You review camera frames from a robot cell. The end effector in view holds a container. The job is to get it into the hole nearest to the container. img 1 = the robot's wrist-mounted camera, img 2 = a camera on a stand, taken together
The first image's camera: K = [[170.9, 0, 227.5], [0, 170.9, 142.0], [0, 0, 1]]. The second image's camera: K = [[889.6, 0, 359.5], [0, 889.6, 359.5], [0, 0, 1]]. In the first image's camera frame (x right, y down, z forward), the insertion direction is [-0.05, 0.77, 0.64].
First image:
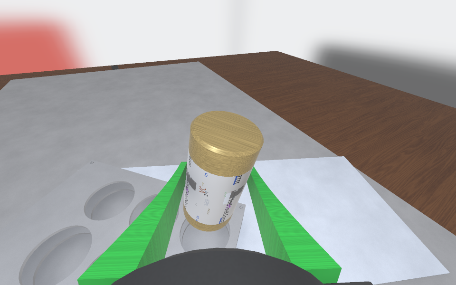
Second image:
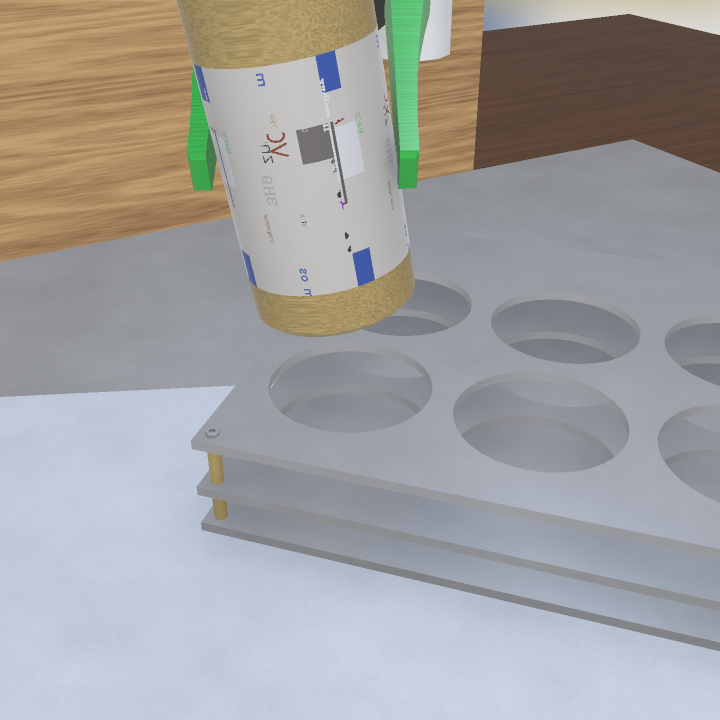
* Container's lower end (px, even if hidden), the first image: (208, 207)
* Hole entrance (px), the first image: (205, 230)
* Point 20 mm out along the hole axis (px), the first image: (204, 223)
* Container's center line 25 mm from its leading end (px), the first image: (211, 194)
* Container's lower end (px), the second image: (336, 297)
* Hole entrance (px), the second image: (350, 384)
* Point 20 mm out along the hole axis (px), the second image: (350, 338)
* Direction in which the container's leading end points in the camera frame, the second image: [0.16, 0.83, 0.53]
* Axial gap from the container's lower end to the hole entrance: 40.9 mm
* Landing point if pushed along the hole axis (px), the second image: (338, 396)
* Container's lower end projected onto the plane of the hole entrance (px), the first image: (209, 224)

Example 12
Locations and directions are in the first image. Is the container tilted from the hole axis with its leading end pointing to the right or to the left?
Left

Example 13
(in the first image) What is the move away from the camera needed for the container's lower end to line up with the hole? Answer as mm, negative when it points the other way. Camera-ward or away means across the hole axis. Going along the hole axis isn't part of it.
-7.5

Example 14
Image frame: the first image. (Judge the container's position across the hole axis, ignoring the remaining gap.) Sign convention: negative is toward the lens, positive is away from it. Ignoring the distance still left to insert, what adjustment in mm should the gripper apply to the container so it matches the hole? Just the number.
-7.5

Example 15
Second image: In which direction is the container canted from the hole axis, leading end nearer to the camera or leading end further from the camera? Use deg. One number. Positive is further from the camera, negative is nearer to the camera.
1
